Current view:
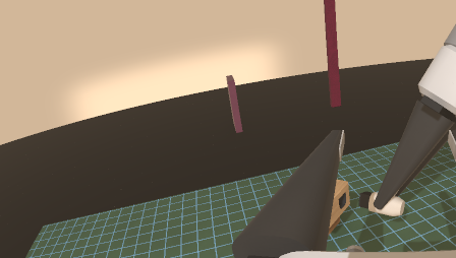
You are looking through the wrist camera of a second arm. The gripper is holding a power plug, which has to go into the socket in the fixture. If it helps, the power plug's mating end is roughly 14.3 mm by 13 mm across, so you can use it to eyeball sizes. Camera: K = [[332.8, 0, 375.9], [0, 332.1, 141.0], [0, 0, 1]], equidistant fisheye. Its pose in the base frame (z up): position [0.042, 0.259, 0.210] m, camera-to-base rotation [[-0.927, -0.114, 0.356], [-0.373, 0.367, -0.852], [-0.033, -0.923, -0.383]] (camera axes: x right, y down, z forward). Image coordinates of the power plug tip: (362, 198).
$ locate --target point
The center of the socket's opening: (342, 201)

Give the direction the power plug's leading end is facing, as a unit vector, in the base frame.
[1.00, -0.01, 0.04]
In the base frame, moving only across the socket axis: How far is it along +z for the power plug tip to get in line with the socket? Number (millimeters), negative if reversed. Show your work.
Move toward the bottom of the picture ≈ 5.8 mm, along [0.00, 0.58, -0.81]
Move to the far side ≈ 3.9 mm, along [0.00, -0.81, -0.58]
z: 5.8 × -0.81 + 3.9 × -0.58 = -7.0 mm
Answer: -7.0
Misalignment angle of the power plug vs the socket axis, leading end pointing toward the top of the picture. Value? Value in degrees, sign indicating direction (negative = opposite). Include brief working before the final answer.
Leading end at (362, 198)
30 mm back along its center line: (392, 206)
If it were straight, that would be at (392, 204)
The difference has a component of 1.3 px toward the bottom of the picture
At about 1.11 px/mm, that's 1.3 / 1.11 = 1.2 mm
Its rear end leans asin(1.2 / 30) = 2° that way, so its leading end points toward the top of the picture
Answer: 2
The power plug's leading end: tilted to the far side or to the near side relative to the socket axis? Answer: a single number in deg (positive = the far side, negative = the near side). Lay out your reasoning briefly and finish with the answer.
If it were straight, the power plug would be seen about 68° from end-on
It's seen about 69° from end-on
Its rear end leans 69 - 68 = 1° to the far side, so its leading end points to the near side
Answer: -1
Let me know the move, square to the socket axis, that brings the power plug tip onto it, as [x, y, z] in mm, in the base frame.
[0.0, 0.2, -7.0]
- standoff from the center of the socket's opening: 20.6 mm
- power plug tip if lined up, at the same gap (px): (362, 205)
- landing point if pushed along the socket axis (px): (342, 195)
